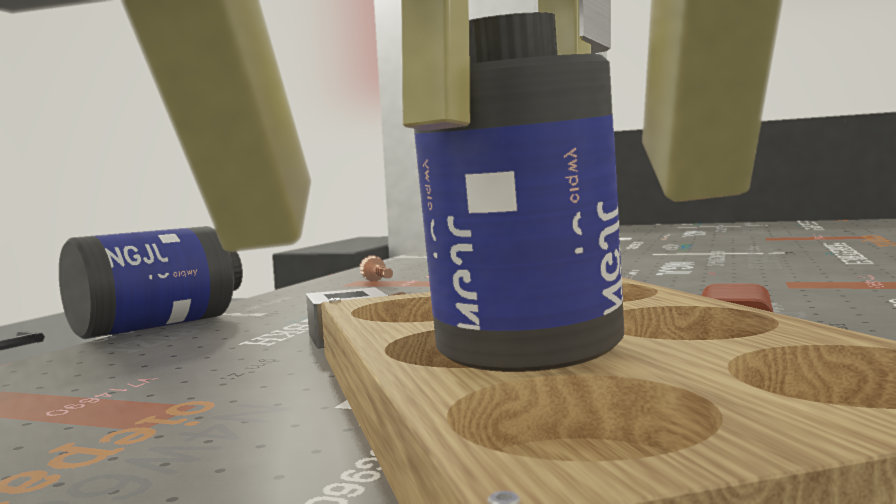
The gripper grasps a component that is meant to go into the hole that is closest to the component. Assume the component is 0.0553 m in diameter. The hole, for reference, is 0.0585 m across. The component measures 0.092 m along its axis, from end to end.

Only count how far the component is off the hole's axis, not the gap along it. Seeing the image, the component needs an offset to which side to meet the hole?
The left
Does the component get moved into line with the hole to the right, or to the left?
left
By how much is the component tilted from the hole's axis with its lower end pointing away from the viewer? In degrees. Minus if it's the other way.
5.0
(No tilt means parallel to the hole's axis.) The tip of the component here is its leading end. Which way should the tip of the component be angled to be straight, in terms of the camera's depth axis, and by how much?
Toward the camera, 5.0°
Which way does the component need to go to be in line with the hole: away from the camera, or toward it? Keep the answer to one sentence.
It needs to go away from the camera.
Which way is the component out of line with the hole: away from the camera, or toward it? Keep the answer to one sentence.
It is out of line toward the camera.
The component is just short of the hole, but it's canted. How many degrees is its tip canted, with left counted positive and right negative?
-2.3°
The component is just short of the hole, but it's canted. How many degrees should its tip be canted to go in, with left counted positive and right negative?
+2.3°
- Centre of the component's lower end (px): x=529, y=341
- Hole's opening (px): x=478, y=344
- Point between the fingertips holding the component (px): x=508, y=139
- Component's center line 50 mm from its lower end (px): x=515, y=173
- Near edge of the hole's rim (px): x=475, y=367
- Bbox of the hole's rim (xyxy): [384, 325, 572, 368]
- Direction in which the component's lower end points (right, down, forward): [0.09, 0.98, 0.18]
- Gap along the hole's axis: 2.6 mm
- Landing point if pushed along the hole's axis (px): x=529, y=350
